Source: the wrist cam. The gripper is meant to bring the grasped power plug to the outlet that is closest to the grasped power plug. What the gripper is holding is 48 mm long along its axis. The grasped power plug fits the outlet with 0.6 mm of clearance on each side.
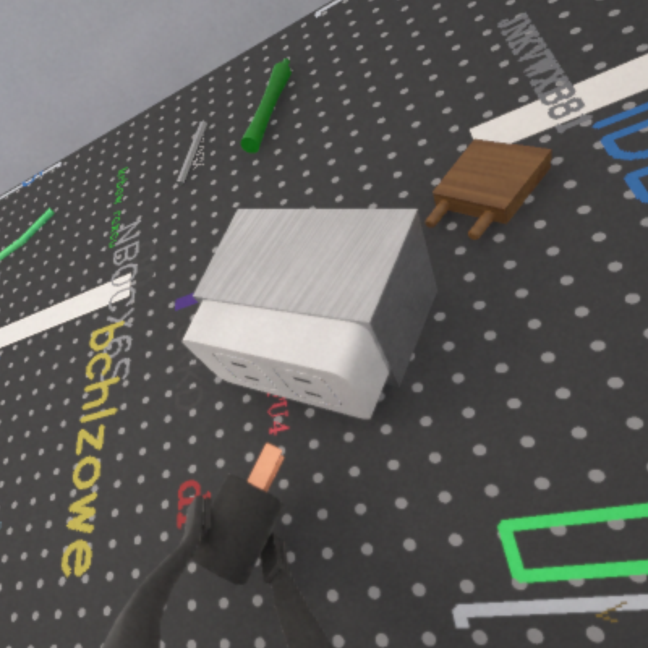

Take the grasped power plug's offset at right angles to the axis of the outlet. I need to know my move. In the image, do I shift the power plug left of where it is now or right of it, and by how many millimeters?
Right of it, 1 mm
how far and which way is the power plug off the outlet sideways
1 mm left
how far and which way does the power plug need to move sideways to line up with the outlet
1 mm right
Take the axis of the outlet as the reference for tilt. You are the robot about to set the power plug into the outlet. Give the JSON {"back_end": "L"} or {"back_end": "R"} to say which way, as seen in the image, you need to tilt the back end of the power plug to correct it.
{"back_end": "R"}
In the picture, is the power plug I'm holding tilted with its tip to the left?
No
